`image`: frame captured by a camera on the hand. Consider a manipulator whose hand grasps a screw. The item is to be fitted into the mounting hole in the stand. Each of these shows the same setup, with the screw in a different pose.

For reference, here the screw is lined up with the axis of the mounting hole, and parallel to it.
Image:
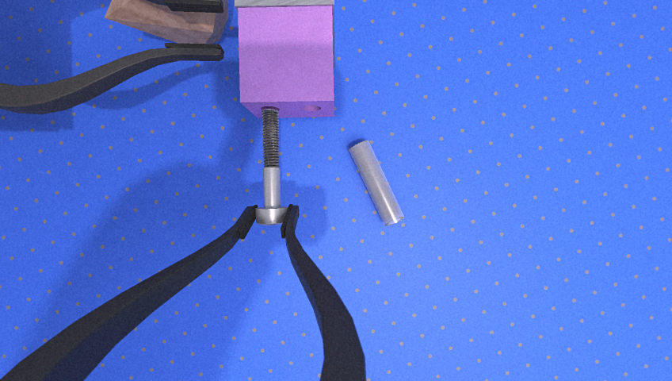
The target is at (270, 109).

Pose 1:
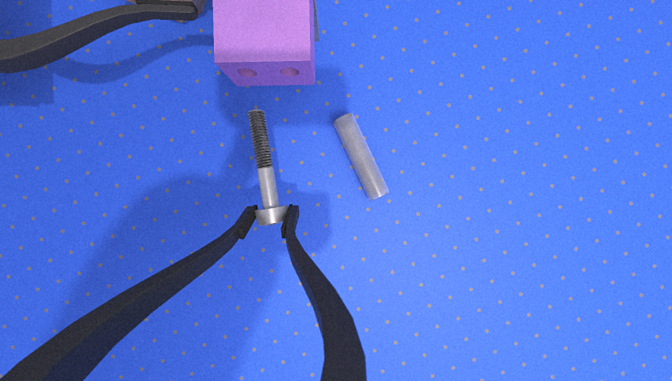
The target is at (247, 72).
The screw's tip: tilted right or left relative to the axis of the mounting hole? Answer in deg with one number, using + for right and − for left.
-8

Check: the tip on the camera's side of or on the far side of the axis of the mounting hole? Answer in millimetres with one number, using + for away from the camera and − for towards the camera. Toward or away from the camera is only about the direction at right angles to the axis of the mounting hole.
+1.2

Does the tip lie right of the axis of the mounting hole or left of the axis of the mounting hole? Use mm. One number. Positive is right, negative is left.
+3.5

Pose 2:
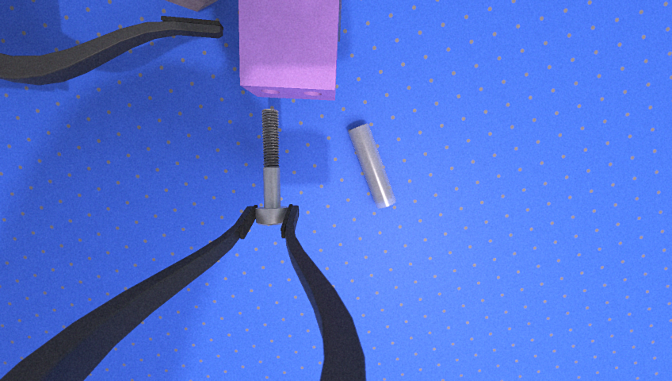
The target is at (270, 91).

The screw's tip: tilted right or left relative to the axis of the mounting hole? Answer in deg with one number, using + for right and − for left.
-1

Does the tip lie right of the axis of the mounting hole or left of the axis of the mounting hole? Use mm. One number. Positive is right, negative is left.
0.0

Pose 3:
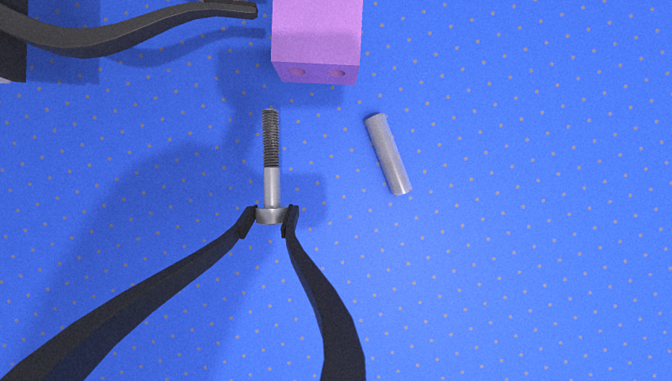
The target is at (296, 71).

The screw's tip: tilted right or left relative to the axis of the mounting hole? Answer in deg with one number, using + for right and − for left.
-3

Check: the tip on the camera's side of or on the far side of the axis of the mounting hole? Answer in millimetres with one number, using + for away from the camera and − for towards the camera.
-4.5

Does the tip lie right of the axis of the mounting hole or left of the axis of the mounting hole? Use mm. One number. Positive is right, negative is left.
-11.9

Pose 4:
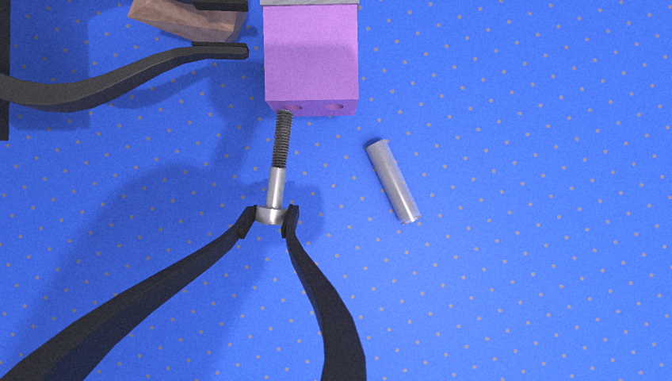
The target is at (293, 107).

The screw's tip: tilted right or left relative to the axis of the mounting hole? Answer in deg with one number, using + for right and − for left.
+8

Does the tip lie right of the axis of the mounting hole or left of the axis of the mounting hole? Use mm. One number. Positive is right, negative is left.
-3.5

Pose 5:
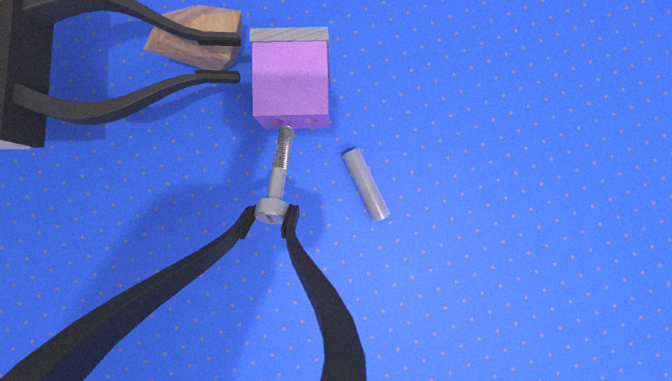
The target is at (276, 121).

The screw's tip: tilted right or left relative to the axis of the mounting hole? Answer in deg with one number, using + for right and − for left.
+9

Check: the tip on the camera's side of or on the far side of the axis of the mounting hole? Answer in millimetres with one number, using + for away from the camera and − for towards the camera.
-5.7

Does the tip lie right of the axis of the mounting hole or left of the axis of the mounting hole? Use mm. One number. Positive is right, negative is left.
+5.7

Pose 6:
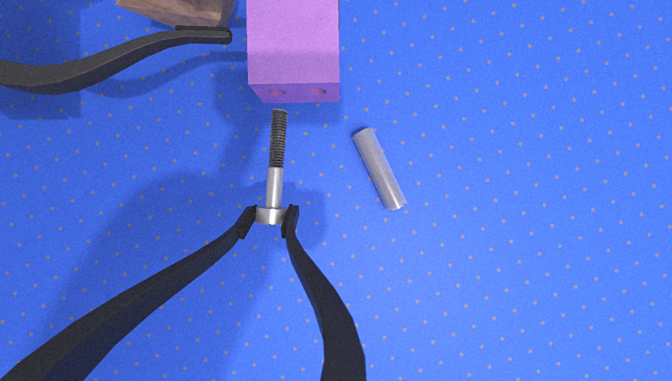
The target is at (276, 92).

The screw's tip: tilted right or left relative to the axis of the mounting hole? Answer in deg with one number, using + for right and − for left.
+5

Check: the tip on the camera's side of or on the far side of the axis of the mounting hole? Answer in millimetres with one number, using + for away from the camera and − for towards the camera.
-3.1

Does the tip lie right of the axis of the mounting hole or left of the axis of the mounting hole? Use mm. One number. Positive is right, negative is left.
+1.4
